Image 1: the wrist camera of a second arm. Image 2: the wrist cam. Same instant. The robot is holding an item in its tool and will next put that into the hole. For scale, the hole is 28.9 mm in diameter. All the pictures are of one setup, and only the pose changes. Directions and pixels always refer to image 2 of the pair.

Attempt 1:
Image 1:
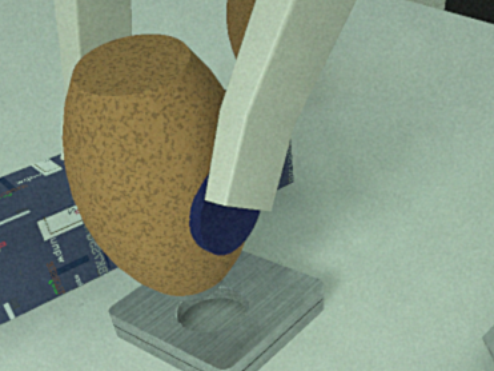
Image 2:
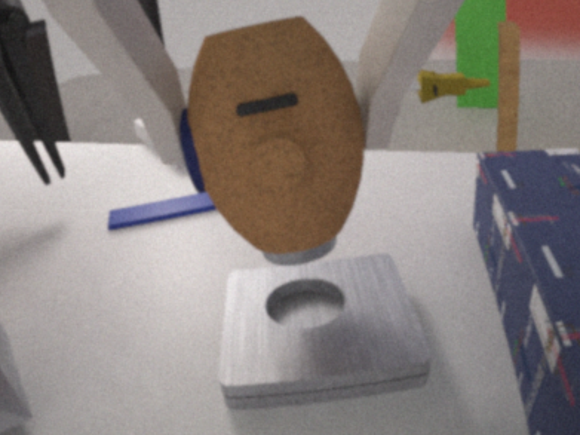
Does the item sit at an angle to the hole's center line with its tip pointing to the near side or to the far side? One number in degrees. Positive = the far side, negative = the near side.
-7
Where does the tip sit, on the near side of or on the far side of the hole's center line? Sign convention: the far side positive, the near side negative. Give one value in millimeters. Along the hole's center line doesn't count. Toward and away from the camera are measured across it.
+6.7
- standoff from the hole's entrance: 19.5 mm

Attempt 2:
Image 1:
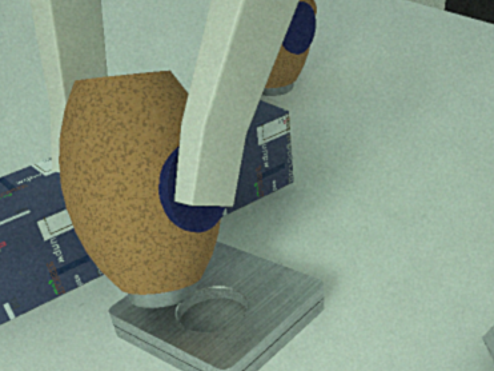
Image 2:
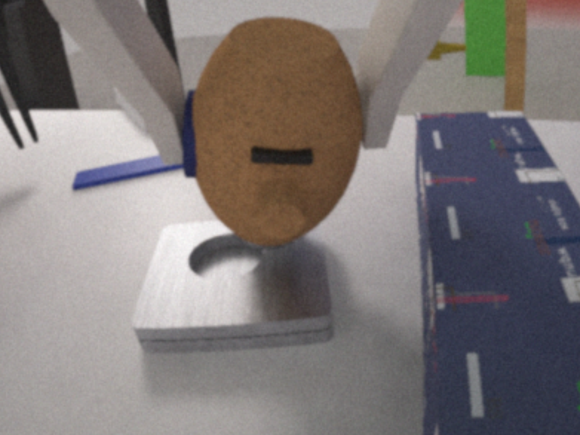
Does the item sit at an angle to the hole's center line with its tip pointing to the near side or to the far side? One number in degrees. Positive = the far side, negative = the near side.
+15
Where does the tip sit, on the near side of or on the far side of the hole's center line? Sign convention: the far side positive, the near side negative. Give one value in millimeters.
+7.1
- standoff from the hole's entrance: 5.8 mm

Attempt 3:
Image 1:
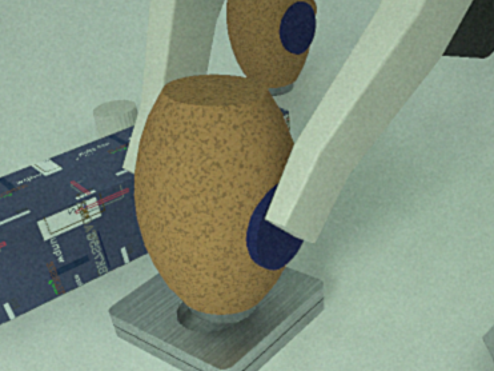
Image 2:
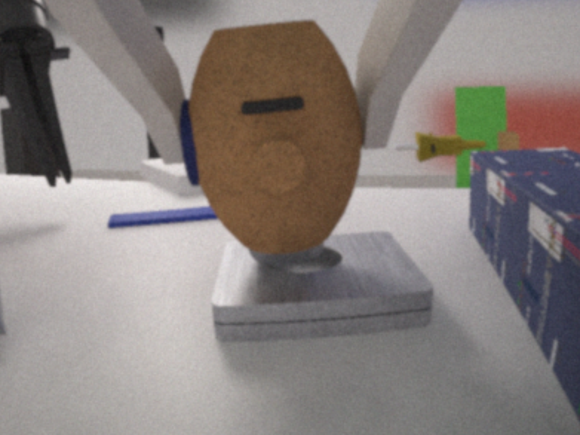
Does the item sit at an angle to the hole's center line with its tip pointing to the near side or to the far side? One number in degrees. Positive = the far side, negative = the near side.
+7
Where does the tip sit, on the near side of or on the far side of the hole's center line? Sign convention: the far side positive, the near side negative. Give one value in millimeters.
-1.1
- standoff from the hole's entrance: 3.7 mm
